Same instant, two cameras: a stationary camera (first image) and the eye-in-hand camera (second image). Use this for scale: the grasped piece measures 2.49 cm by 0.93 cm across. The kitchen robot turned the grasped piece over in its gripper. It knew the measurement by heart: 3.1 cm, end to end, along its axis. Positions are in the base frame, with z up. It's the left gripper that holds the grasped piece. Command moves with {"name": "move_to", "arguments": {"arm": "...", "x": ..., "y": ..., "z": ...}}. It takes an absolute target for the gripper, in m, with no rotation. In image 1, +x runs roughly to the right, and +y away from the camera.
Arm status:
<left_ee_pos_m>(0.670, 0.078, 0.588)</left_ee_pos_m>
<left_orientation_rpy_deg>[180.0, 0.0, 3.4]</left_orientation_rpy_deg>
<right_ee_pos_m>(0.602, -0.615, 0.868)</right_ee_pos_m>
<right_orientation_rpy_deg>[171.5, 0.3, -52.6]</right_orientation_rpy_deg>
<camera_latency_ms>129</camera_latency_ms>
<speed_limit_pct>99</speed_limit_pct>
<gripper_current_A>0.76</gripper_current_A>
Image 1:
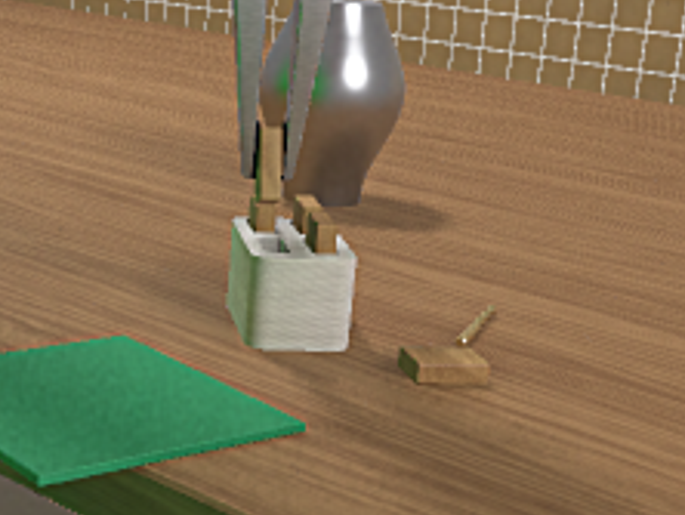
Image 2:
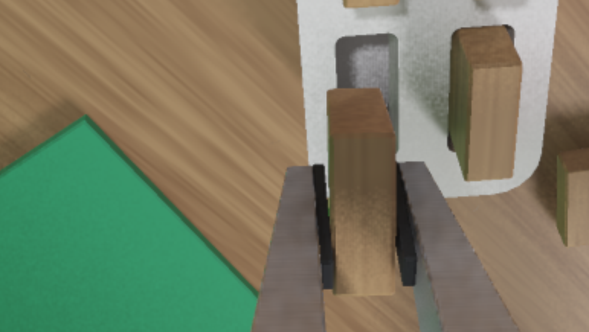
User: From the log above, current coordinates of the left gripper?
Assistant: (0.670, 0.078, 0.588)

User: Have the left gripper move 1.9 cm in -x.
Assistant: {"name": "move_to", "arguments": {"arm": "left", "x": 0.651, "y": 0.078, "z": 0.588}}
